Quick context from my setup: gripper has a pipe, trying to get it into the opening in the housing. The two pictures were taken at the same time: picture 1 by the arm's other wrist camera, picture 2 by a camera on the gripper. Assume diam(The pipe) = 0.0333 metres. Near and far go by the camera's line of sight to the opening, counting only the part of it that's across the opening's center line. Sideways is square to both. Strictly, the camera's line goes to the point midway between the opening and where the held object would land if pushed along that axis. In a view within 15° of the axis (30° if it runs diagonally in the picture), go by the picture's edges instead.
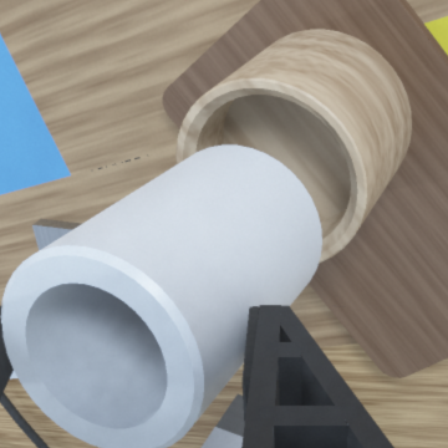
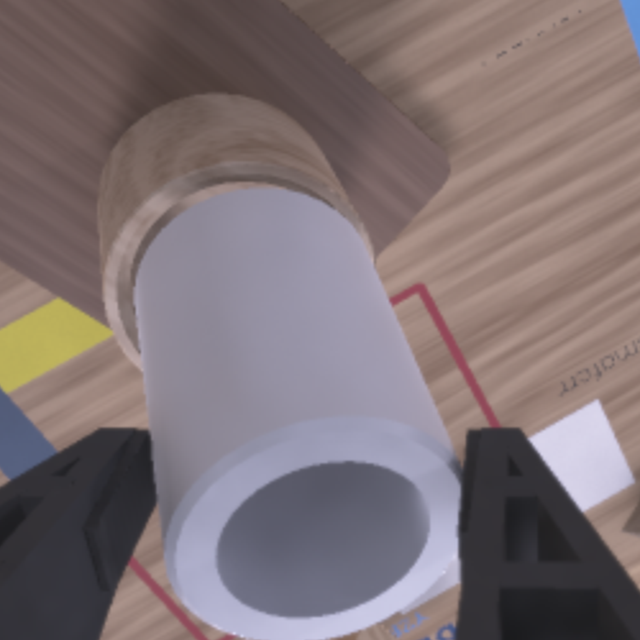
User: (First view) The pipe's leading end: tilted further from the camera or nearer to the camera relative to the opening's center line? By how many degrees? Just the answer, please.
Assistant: further, 6°
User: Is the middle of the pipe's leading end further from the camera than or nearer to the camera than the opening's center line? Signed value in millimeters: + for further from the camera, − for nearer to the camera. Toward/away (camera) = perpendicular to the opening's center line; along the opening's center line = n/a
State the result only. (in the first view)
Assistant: 4.6
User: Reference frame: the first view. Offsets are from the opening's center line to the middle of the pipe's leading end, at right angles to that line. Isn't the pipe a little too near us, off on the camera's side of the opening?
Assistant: No
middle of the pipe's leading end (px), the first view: (239, 229)
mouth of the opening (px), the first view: (266, 179)
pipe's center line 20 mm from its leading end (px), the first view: (191, 271)
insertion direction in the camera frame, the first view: [0.39, -0.49, 0.78]
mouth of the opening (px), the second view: (246, 291)
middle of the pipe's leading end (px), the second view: (257, 293)
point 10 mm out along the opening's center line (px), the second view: (255, 321)
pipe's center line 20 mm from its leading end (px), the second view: (280, 377)
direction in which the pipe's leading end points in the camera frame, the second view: [-0.30, -0.58, 0.75]
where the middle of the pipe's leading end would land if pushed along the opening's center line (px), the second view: (246, 259)
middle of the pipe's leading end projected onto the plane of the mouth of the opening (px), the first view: (263, 202)
